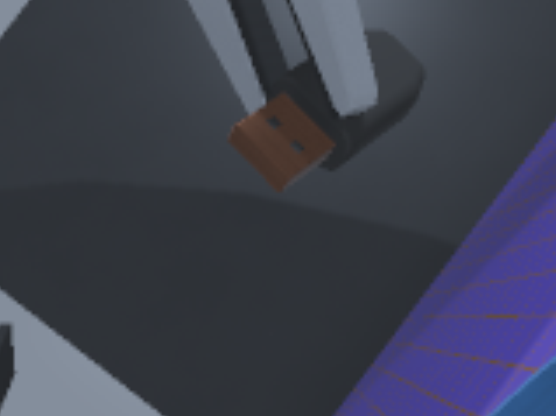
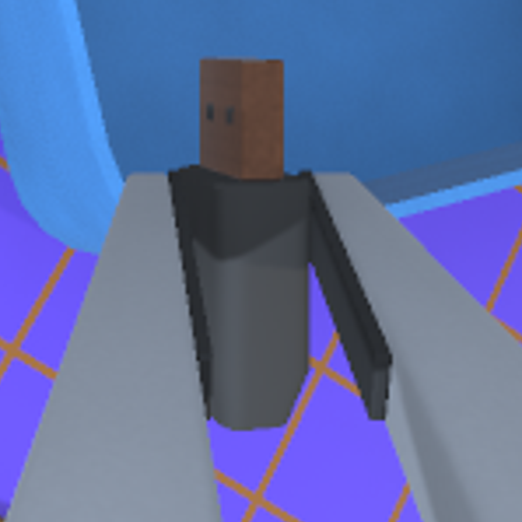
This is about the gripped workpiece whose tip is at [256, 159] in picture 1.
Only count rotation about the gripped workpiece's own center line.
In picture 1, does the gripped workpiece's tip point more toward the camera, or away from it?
Toward
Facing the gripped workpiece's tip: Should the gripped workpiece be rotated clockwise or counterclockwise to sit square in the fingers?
Clockwise
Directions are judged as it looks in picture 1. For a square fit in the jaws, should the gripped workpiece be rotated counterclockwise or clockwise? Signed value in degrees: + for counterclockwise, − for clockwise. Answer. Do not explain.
-16
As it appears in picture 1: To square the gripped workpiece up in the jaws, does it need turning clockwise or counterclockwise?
Clockwise
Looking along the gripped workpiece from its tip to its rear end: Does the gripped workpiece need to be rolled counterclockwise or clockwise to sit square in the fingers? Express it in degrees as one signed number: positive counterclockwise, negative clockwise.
-16
